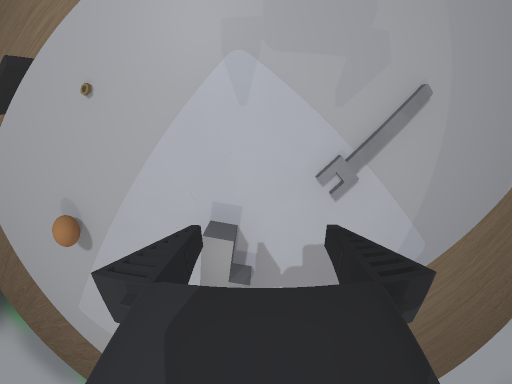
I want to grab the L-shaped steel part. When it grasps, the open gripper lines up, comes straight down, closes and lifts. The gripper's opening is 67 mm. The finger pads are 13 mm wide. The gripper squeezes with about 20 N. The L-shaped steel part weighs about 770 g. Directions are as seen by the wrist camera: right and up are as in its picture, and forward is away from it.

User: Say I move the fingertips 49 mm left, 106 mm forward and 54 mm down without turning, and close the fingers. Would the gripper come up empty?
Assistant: No.

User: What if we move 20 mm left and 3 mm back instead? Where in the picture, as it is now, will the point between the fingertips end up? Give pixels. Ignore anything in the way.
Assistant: (226, 237)

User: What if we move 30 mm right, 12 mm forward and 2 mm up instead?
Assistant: (312, 227)

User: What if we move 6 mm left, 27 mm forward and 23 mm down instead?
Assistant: (252, 262)

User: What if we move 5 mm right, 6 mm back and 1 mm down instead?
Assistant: (273, 241)
